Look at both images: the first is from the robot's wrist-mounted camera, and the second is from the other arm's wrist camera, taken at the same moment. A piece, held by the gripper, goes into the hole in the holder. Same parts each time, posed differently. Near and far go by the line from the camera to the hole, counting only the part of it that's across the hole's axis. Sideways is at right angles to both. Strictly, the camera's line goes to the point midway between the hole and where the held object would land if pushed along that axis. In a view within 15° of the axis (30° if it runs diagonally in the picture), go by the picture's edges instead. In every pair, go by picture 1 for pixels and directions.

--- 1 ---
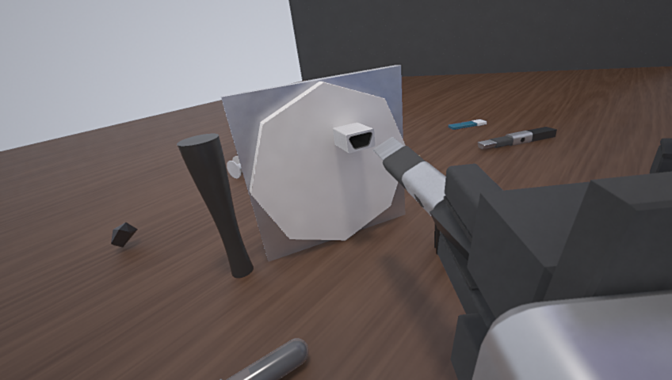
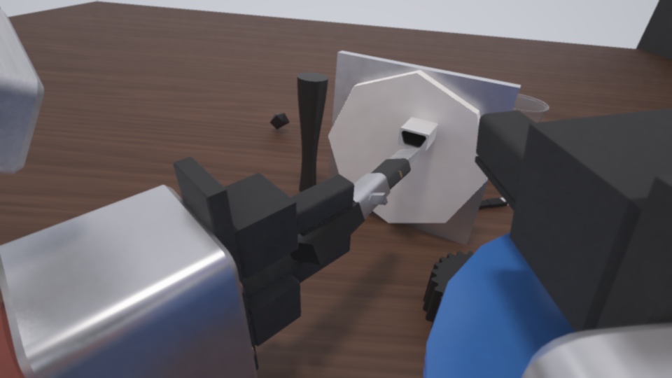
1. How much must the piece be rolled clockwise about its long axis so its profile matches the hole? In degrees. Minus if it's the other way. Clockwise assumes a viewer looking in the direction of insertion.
24
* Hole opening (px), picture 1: x=361, y=141
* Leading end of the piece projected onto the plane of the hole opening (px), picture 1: x=368, y=139

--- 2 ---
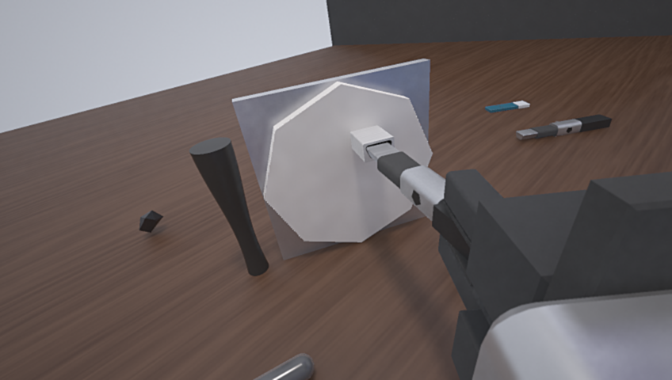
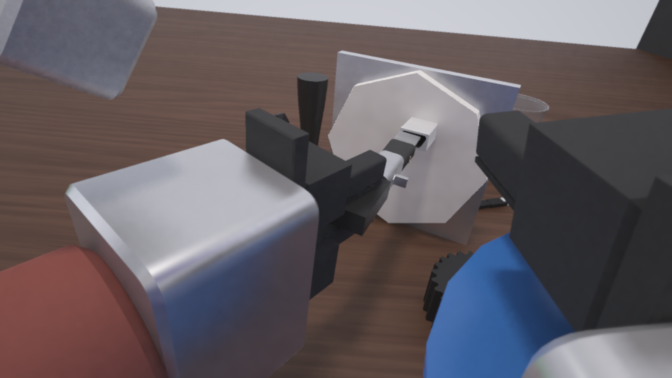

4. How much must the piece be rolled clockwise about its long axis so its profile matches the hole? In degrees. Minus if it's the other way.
-3
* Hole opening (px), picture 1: x=379, y=149
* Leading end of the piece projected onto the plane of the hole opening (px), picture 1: x=376, y=149

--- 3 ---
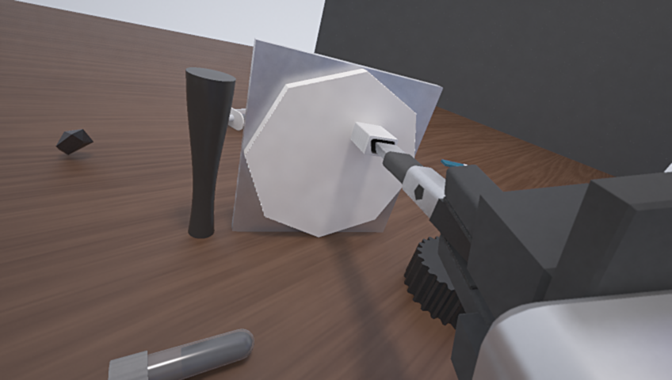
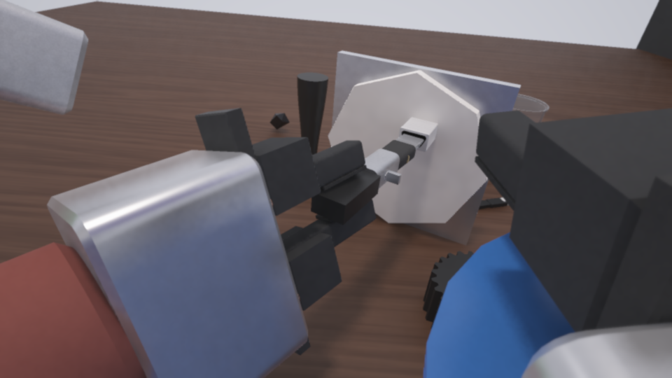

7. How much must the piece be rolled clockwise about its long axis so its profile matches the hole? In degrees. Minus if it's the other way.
1
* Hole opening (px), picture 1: x=381, y=147
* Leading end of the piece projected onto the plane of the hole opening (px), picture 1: x=382, y=147
